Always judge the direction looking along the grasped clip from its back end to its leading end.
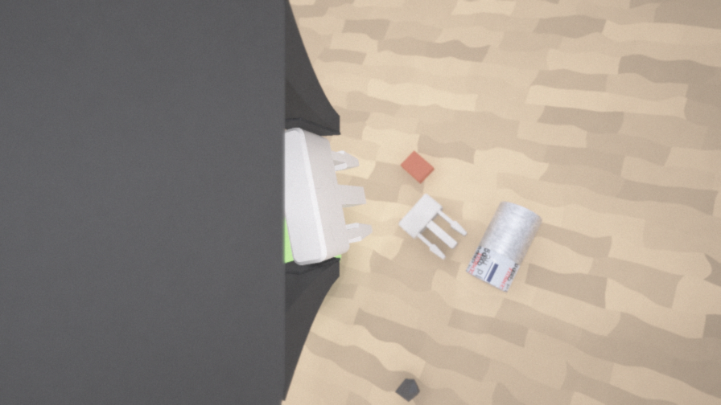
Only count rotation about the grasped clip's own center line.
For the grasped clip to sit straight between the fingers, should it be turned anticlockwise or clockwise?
Clockwise
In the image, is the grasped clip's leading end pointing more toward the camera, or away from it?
Away
